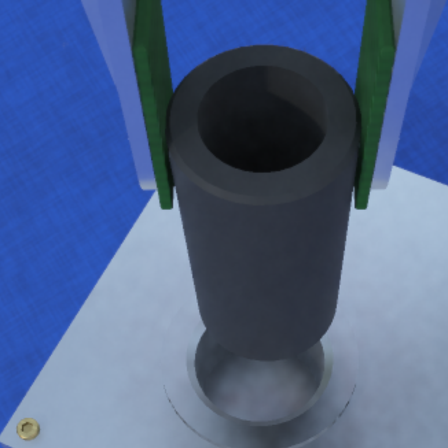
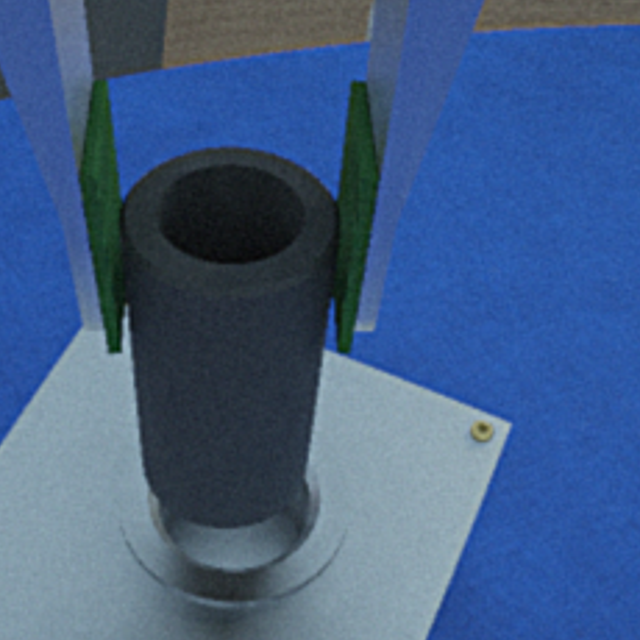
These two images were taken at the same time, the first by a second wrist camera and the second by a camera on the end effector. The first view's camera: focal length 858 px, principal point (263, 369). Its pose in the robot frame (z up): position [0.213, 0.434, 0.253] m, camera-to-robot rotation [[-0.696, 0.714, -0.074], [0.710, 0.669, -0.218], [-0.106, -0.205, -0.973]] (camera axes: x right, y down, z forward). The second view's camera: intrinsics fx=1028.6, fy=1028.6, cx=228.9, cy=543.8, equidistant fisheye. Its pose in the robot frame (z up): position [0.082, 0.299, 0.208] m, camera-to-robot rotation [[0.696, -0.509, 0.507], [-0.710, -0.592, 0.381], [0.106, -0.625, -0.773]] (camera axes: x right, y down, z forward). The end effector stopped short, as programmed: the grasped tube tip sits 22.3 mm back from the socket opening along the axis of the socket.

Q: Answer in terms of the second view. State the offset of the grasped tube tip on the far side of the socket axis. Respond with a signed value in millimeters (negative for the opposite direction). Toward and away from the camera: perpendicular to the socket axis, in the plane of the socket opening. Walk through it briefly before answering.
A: The second view: leading end at (224, 456), socket at (234, 495)
The first view: leading end at (267, 297), socket at (259, 357)
Let g be the gap along the axis, d the offset away from the second view's camera, and s the offset to the right in the second view
s ≈ -2.0 mm
In the second view it looks 7.1 mm out along the axis: 0.49 g + 0.87 d + 0.01 s = 7.1
In the first view it looks 13.4 mm out along the axis: 0.42 g - 0.91 d + 0.04 s = 13.4
Solving: g = 22.4 mm, d = -4.5 mm
Answer: -4.5

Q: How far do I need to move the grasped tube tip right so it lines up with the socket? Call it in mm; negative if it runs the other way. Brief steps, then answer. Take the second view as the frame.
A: Leading end at (224, 456), socket at (234, 495)
Gap along the axis ≈ 22.3 mm
Pushed straight in, it lands at (224, 513)
Its miss has a component of 9.5 px left
Scale that way ≈ 4.86 px/mm
Offset = 9.5 / 4.86 = 2.0 mm
Answer: 2.0

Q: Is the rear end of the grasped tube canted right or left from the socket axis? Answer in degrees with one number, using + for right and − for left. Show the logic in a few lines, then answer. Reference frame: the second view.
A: Leading end at (224, 456)
50 mm back along its center line: (229, 268)
If it were straight, that would be at (226, 276)
The difference has a component of 2.9 px right
At about 6.86 px/mm, that's 2.9 / 6.86 = 0.4 mm
Its rear end leans asin(0.4 / 50) = 0° that way
Answer: 0

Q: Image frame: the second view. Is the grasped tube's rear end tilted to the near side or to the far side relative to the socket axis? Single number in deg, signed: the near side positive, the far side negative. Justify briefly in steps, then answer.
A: If it were straight, the grasped tube would be seen about 32° from end-on
It's seen about 34° from end-on
Its rear end leans 34 - 32 = 2° to the far side, so its leading end points to the near side
Answer: -2
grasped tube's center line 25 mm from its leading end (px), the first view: (266, 238)
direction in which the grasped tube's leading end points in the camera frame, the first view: [0.02, 0.38, 0.93]
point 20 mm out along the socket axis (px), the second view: (235, 443)
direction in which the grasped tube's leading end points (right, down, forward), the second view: [-0.02, 0.48, 0.88]
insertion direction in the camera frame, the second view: [-0.01, 0.45, 0.89]
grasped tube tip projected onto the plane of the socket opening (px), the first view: (267, 341)
